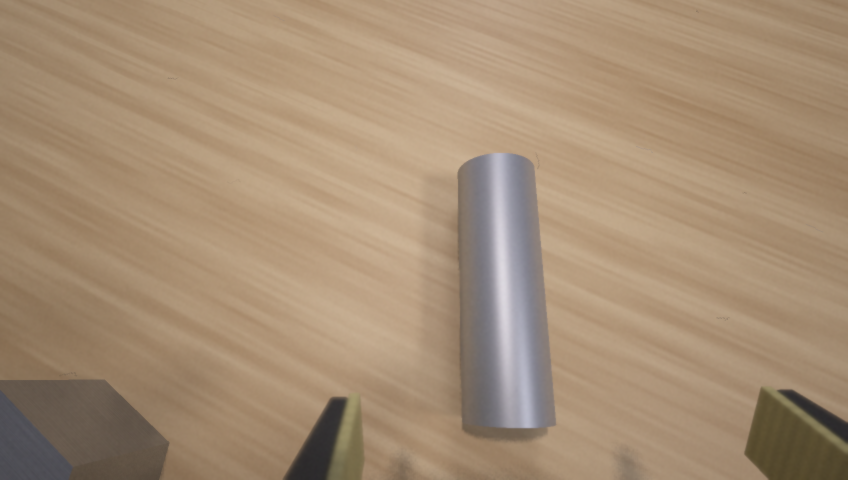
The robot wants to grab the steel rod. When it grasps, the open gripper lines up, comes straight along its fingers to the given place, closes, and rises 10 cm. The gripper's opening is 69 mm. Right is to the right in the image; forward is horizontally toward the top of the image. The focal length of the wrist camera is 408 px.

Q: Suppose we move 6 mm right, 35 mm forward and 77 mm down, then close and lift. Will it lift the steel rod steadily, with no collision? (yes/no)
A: yes

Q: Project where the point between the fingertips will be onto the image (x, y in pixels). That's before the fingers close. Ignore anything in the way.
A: [501, 304]

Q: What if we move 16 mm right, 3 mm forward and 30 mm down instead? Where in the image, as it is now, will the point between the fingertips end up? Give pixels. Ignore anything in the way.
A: [582, 396]

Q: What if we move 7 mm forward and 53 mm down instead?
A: [501, 378]
